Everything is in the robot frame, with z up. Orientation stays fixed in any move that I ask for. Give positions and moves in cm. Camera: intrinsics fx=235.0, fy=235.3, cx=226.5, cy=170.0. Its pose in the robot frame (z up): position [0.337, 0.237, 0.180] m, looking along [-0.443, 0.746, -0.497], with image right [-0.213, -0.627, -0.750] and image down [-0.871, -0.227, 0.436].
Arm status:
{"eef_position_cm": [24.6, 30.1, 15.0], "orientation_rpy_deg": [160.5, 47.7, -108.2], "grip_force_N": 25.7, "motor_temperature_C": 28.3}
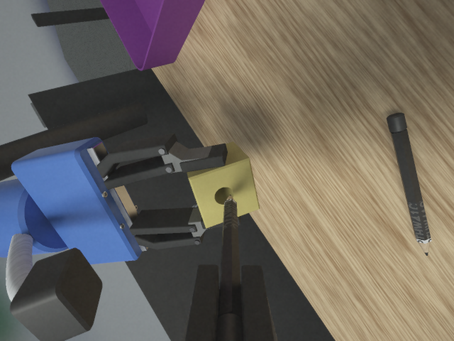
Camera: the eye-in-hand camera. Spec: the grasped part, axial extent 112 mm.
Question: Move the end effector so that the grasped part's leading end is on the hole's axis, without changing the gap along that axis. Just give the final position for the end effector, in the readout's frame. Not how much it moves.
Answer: [24.7, 30.3, 15.4]
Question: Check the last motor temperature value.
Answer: 28.3 C
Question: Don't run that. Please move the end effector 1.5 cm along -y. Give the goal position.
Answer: [24.6, 28.6, 15.0]
